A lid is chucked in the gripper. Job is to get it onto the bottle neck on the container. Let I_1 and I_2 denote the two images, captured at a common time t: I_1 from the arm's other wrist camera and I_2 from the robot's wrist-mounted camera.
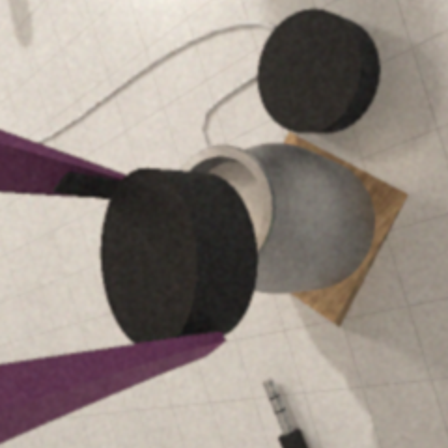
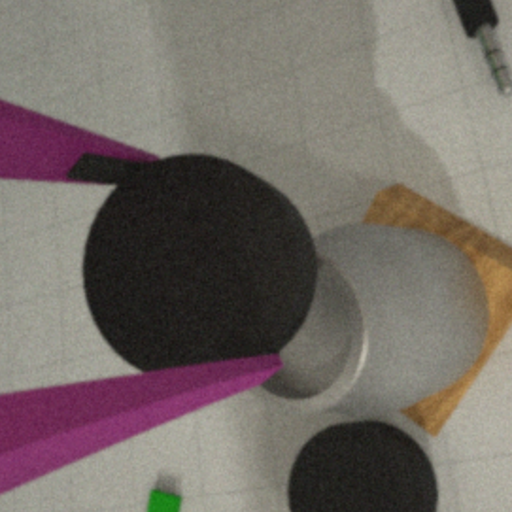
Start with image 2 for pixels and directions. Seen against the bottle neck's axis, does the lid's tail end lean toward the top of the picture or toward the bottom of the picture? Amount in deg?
1° up

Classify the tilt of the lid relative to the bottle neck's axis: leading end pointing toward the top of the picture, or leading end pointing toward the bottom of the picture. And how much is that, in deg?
1° down

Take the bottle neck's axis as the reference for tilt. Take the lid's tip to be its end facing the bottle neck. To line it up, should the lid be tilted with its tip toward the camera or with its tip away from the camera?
Tilt it 18° with its tip toward the camera.

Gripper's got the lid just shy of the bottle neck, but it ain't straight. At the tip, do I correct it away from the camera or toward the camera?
Toward

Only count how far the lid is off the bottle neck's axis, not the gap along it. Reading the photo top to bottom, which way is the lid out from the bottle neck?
Toward the top

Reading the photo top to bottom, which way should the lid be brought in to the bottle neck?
Toward the bottom

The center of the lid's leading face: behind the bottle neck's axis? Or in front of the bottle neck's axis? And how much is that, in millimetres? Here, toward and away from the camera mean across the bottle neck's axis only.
6.7 mm behind

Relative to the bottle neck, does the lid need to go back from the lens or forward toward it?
Forward toward the lens, 6.7 mm.
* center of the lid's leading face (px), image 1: [201, 256]
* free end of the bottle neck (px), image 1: [215, 210]
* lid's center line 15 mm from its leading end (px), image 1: [158, 258]
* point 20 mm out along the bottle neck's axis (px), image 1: [179, 204]
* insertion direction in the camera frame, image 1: [0.51, 0.00, 0.86]
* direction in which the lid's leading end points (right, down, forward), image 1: [0.75, -0.05, 0.66]
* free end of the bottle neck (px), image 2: [290, 330]
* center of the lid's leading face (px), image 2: [218, 271]
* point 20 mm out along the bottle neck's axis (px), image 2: [246, 337]
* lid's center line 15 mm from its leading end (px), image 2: [195, 268]
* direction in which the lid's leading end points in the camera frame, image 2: [0.22, 0.05, 0.98]
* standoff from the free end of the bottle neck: 20.0 mm
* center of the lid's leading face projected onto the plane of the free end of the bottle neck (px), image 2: [264, 270]
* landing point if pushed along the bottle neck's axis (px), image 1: [236, 256]
